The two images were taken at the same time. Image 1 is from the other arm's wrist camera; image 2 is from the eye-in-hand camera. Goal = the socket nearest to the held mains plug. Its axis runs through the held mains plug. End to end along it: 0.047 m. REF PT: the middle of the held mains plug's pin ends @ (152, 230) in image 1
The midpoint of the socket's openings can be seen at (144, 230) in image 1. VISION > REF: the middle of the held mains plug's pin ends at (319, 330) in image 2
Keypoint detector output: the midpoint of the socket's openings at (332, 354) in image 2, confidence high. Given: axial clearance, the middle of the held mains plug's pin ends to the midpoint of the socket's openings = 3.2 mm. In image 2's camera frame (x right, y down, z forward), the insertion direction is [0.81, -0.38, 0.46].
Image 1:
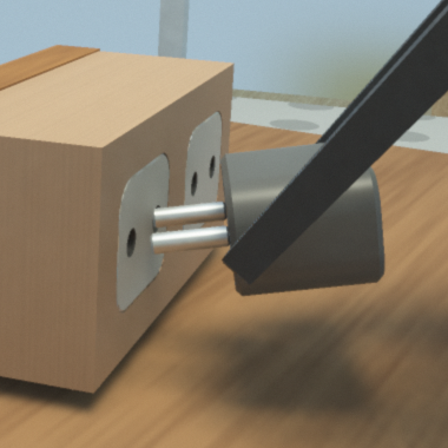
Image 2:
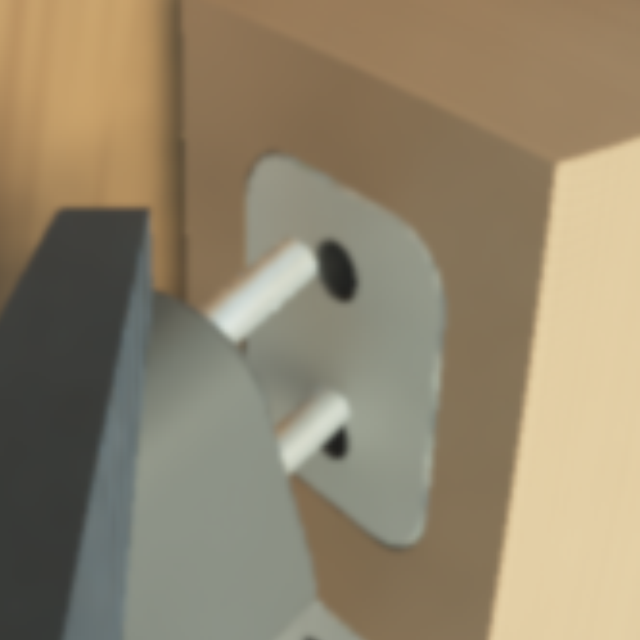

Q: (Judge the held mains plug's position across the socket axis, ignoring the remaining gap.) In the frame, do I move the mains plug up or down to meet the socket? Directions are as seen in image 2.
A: down
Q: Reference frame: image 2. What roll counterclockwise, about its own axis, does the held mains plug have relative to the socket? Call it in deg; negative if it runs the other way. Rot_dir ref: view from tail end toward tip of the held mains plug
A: 0.6
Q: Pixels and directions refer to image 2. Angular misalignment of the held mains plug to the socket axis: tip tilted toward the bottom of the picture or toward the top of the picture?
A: Up
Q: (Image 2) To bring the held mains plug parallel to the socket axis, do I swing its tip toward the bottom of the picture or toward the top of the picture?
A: Down
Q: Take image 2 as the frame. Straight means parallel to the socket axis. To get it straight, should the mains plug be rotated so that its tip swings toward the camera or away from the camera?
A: Away from the camera
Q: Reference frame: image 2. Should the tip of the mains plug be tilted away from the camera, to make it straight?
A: Yes
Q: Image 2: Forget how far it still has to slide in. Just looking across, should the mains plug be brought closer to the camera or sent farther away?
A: farther away
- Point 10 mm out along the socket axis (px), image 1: (187, 236)
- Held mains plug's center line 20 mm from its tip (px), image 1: (244, 221)
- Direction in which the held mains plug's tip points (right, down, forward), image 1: [-0.99, 0.11, 0.08]
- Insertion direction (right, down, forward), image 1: [-0.95, -0.12, 0.30]
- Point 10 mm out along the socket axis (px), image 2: (250, 386)
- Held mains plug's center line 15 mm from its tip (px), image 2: (212, 427)
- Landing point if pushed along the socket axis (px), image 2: (345, 320)
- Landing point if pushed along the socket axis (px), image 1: (138, 228)
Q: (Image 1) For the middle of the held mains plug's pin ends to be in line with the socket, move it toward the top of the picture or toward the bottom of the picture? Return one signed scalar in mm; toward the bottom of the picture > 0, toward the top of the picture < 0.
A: 0.1
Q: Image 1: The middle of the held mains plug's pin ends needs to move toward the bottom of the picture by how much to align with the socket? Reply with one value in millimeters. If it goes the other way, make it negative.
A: 0.1
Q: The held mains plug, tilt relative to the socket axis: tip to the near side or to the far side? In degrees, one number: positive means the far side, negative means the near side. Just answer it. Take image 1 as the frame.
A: -11.9
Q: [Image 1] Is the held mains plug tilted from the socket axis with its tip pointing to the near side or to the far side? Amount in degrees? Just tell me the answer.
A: 11.9° to the near side
